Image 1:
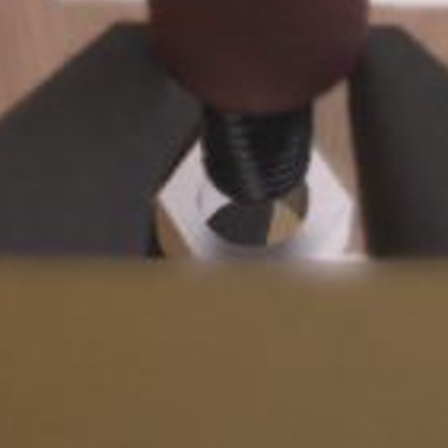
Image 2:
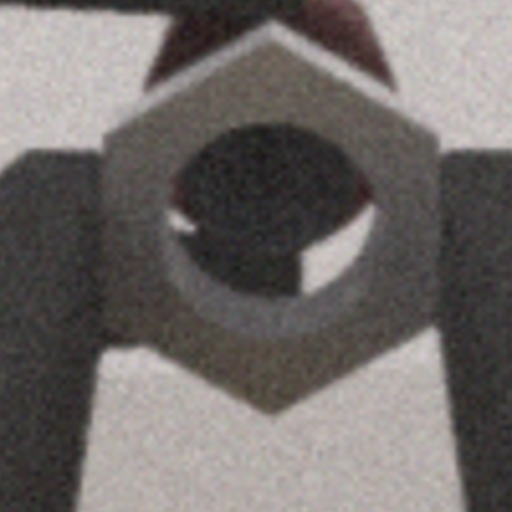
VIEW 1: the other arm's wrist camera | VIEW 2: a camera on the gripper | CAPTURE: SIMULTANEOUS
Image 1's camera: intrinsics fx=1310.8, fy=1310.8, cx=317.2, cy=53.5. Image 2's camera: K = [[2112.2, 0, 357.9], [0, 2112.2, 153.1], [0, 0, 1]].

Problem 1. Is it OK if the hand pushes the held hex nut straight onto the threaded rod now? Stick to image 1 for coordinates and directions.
Yes. It's lined up and straight, so guide it straight on.
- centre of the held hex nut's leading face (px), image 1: (253, 197)
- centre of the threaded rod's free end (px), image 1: (256, 160)
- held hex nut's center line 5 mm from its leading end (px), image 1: (253, 231)
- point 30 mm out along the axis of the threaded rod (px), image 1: (254, 344)
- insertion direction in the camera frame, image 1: [0.04, -0.61, -0.79]
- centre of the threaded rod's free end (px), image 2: (270, 174)
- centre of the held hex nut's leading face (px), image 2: (271, 199)
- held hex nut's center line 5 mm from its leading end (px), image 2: (271, 222)
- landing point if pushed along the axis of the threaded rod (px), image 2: (271, 178)
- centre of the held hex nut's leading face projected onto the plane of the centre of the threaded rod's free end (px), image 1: (254, 159)
